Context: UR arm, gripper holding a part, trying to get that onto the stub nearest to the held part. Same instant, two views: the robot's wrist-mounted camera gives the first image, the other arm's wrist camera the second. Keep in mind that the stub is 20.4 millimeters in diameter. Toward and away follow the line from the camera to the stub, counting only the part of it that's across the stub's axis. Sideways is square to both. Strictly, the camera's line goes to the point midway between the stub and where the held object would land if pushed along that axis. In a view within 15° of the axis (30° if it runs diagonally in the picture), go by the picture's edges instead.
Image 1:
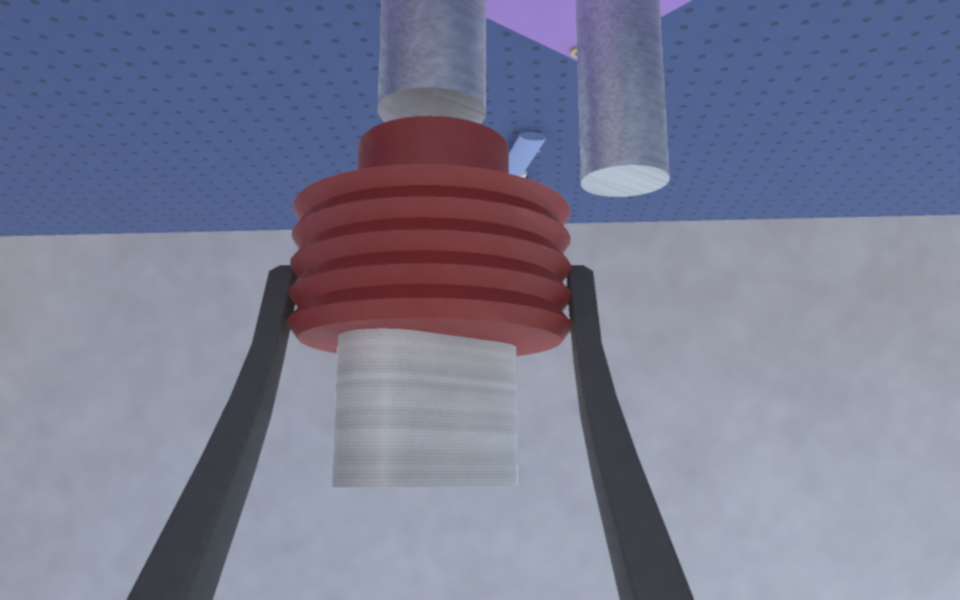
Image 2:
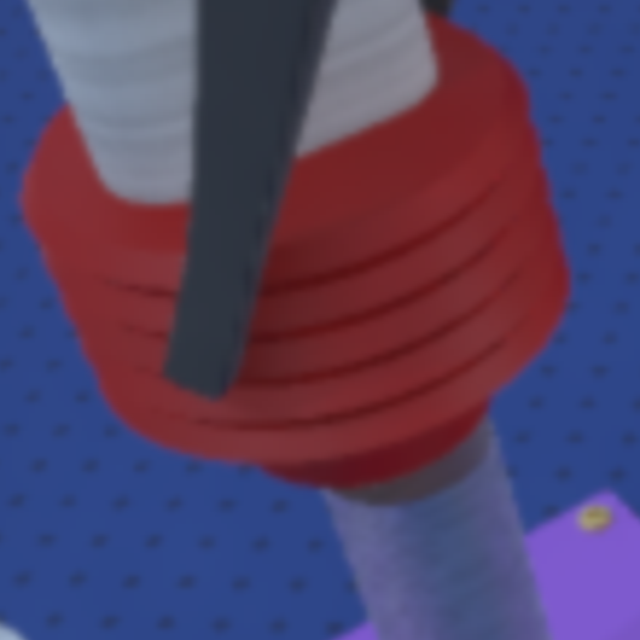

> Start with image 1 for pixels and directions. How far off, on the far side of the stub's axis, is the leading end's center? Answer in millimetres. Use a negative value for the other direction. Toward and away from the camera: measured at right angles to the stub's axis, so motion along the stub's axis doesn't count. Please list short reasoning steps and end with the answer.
Image 1: leading end at (434,148), stub at (432,113)
Image 2: leading end at (368,407), stub at (404,446)
Let g be the gap along the axis, d the offset away from image 1's camera, and s the offset to the right in image 1
s ≈ 0.5 mm
In image 1 it looks 6.5 mm out along the axis: 0.9 g + 0.43 d = 6.5
In image 2 it looks -2.5 mm across the axis (right is positive): -0.81 d - 0.58 s = -2.5
Solving: g = 5.9 mm, d = 2.7 mm
=> 2.7
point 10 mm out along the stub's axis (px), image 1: (431,162)
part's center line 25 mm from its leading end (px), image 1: (432,275)
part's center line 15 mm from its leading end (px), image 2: (332,299)
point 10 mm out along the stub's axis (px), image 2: (382,378)
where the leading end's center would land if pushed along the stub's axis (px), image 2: (381,446)
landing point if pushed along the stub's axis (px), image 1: (434,119)
